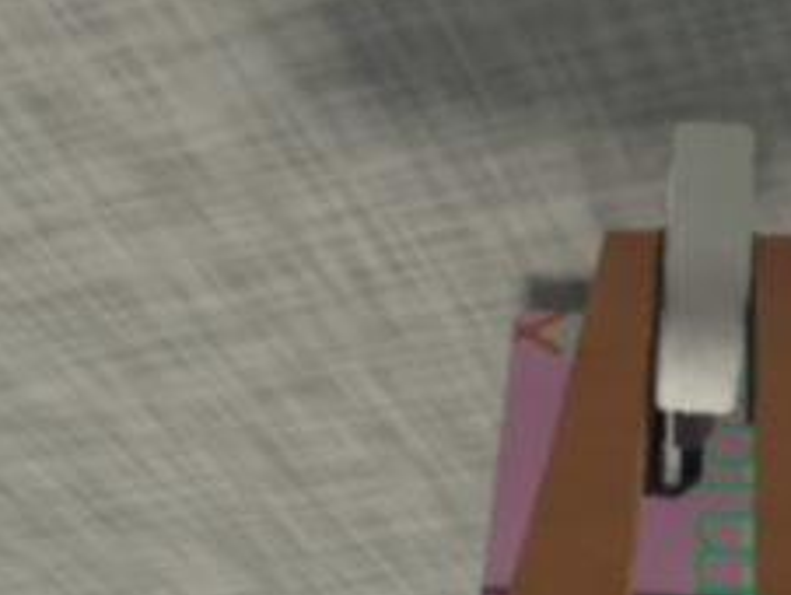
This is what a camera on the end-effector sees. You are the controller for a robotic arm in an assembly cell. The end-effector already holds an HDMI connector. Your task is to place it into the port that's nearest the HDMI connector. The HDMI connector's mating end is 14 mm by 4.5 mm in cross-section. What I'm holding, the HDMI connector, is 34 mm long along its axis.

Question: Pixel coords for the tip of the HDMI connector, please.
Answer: (693, 399)
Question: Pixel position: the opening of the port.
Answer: (673, 437)
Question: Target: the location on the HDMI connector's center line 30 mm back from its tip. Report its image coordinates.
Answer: (710, 215)
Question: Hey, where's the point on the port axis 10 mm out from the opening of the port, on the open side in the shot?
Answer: (674, 385)
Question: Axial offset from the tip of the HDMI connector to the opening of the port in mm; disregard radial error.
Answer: 6.7 mm
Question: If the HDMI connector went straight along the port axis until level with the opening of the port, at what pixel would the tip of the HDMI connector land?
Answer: (692, 433)
